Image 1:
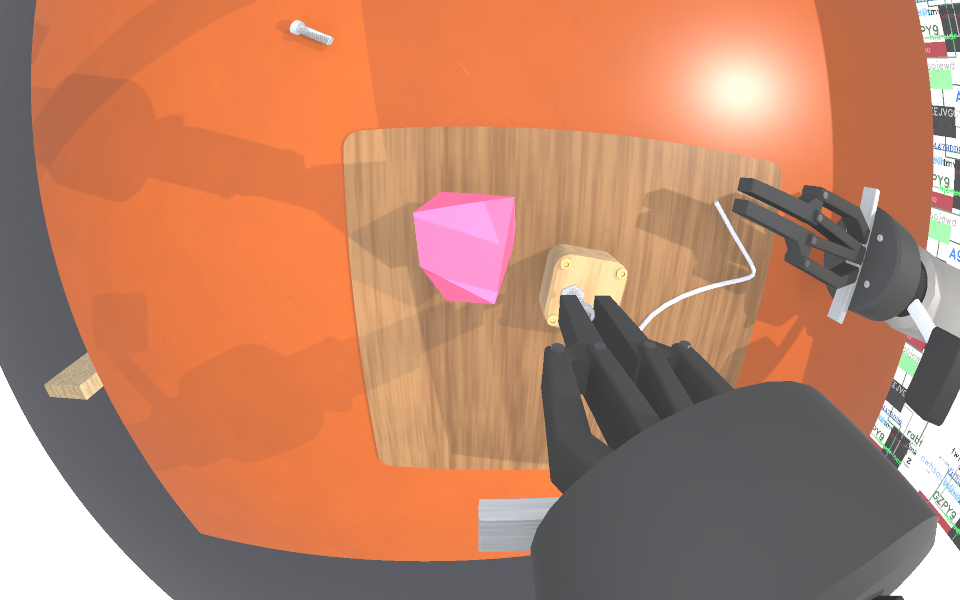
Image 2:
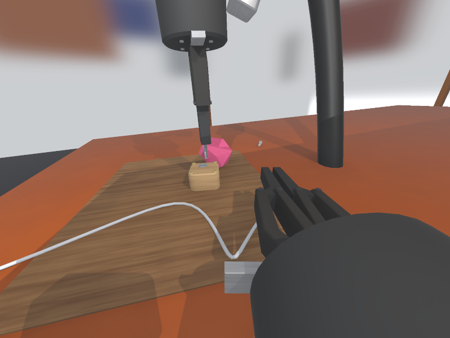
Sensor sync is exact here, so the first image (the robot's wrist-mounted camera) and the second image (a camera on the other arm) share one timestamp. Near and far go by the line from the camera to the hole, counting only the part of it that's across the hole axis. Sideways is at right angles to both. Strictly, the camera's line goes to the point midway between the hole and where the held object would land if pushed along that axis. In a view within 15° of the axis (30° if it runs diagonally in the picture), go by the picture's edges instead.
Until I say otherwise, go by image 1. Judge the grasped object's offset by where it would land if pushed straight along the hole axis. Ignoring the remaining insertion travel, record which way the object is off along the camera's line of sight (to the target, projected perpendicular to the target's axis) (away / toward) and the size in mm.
Toward, 7 mm

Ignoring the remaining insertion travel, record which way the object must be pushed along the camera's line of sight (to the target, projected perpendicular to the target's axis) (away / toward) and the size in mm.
Away, 7 mm
